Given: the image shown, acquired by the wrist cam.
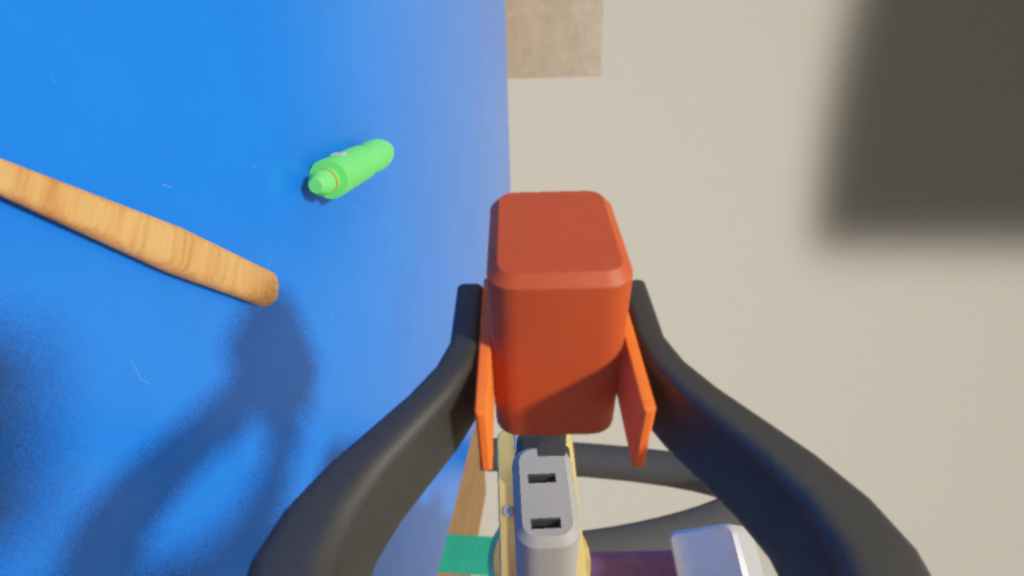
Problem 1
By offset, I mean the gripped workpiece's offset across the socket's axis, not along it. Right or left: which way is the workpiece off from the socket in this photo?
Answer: It's off to the right.
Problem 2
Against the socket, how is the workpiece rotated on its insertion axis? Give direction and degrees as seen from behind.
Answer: Clockwise 2°
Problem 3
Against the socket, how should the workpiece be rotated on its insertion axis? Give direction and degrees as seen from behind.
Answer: Anticlockwise 2°
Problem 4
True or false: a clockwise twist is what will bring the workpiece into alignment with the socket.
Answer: False
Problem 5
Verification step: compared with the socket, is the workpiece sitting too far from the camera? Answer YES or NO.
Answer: YES
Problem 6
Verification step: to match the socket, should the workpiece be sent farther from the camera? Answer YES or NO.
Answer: NO
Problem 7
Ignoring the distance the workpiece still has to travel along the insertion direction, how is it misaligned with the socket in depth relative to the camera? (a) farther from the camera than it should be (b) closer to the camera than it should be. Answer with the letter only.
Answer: a
